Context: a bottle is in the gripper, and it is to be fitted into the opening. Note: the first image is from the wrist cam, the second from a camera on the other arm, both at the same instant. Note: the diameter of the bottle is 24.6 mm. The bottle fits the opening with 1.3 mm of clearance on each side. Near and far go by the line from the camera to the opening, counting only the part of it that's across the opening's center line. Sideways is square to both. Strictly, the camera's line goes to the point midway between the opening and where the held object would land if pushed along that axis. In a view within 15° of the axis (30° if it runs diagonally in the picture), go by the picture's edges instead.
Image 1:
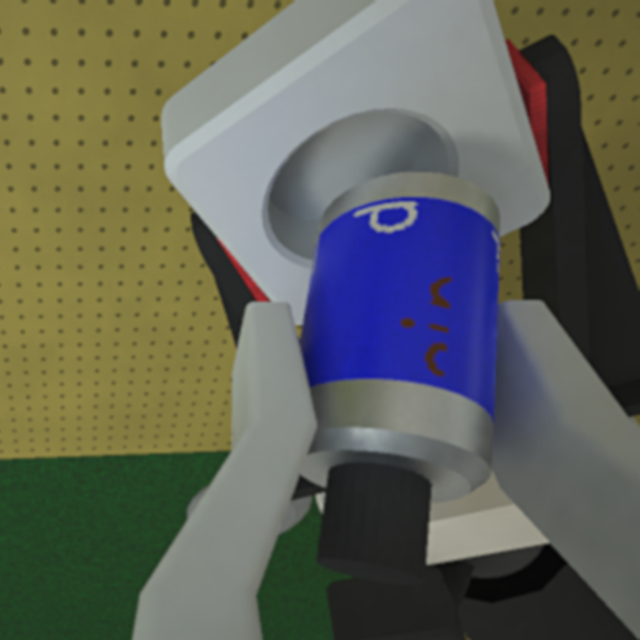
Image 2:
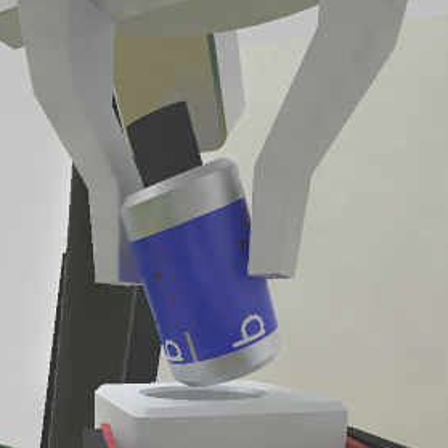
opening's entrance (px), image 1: (356, 199)
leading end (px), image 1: (404, 220)
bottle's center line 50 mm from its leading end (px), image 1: (371, 545)
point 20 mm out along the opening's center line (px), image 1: (389, 286)
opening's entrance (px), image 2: (201, 392)
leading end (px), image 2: (228, 367)
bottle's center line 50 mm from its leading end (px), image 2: (160, 132)
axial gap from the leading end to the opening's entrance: 6 mm
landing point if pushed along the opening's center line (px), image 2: (227, 393)
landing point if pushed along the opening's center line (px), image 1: (394, 198)
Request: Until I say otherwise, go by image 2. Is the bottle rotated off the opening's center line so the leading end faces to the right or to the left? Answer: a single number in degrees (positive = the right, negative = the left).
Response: +17.9
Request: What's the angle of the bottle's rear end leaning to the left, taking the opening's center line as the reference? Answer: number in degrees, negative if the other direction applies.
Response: +17.9
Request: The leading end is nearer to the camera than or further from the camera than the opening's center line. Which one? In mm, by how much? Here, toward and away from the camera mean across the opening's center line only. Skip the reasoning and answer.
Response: nearer, 2 mm
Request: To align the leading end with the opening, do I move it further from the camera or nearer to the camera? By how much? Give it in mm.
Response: further, 2 mm
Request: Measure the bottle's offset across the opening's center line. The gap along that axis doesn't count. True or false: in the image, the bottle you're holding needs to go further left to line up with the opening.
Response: True
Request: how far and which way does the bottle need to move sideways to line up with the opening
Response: 6 mm left
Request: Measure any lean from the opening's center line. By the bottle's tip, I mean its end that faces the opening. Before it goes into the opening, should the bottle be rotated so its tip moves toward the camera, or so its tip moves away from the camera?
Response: It should be rotated so its tip moves toward the camera.
